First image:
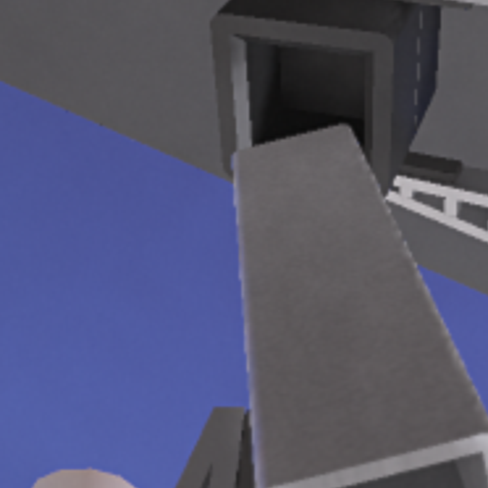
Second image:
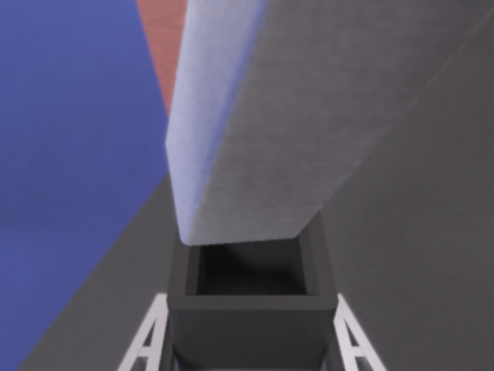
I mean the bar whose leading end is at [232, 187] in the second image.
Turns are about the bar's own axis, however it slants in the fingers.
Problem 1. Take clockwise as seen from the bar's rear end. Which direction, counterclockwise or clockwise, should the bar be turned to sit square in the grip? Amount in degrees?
clockwise, 13°
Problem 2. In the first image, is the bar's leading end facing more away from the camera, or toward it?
away
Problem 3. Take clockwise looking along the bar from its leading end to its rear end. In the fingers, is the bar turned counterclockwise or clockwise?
clockwise
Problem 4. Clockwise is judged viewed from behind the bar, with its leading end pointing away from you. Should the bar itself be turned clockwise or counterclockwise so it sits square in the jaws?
clockwise
